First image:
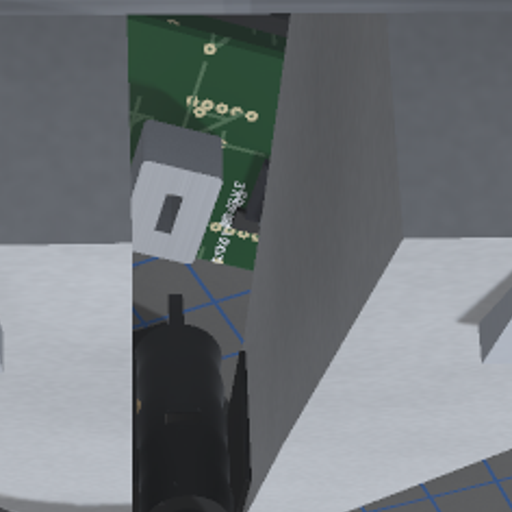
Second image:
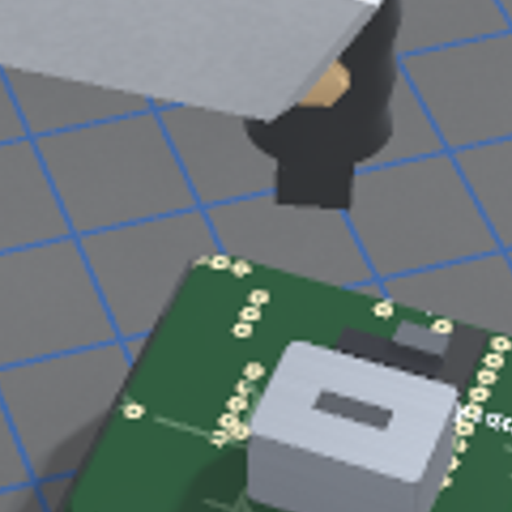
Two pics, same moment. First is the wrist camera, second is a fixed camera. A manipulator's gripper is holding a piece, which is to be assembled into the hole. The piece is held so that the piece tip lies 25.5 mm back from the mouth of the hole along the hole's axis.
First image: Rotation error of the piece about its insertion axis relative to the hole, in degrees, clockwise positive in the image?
-15.0
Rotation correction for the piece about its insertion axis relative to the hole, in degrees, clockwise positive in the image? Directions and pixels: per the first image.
+15.0
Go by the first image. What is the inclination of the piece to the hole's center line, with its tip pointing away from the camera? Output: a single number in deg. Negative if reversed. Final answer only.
-0.8
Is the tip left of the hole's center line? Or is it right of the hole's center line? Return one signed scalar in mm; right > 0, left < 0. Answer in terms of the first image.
+1.2
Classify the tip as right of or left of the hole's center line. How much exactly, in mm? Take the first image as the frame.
1.2 mm right
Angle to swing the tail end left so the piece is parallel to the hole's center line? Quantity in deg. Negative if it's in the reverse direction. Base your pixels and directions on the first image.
+3.3
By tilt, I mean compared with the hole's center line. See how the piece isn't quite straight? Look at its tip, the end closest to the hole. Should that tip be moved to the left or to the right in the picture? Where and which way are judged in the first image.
Right
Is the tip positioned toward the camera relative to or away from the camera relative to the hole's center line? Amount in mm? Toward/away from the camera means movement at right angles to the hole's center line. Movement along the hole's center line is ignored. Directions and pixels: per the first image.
4.2 mm toward
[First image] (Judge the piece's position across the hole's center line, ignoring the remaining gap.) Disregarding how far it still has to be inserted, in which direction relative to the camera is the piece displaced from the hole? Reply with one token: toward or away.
toward
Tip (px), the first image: (174, 311)
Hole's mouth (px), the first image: (168, 213)
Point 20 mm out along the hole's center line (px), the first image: (165, 307)
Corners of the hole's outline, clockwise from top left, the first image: (166, 193), (183, 197), (170, 234), (154, 230)
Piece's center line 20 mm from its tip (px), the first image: (181, 425)
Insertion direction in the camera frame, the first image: [0.00, -0.70, 0.71]
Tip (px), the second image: (313, 199)
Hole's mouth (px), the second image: (353, 409)
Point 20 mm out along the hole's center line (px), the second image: (361, 260)
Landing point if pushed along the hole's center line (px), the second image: (307, 393)
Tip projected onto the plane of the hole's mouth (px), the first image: (178, 189)
